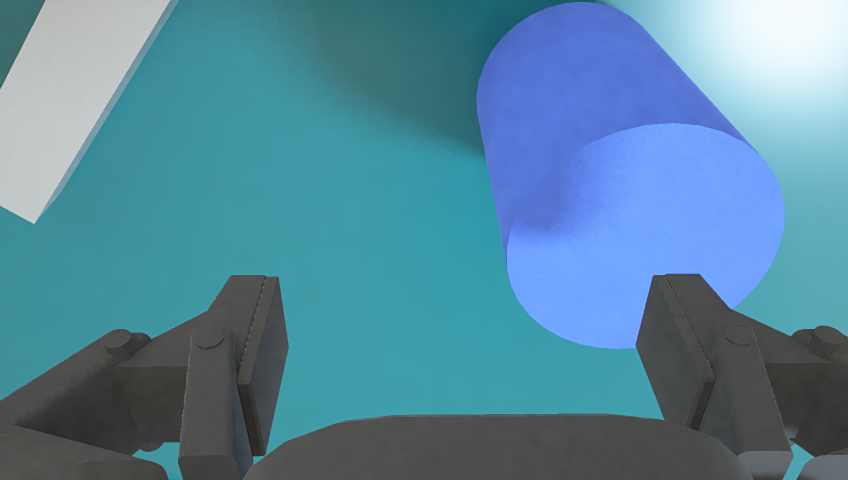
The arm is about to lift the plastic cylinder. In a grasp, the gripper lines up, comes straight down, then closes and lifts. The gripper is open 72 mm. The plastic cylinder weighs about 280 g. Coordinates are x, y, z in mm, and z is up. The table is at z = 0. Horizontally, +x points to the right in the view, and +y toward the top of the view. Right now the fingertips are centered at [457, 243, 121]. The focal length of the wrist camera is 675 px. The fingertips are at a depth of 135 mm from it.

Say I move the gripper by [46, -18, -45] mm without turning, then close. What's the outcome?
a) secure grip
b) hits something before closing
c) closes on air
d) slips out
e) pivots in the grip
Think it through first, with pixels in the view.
Open fingertips: [487, 253] and [751, 252]
Their height above the table: 76 mm
Way in: clear.
The fingers overlap it by 17 mm from their tips.
Width at the pads: 64 mm
Once gripped, the pads press on it about 5° from head-on.
Weight: about 280 g
Center of mass: [598, 158], 13 mm horizontally from the middle of where it's gripped
The pads can hold that.
Answer: a
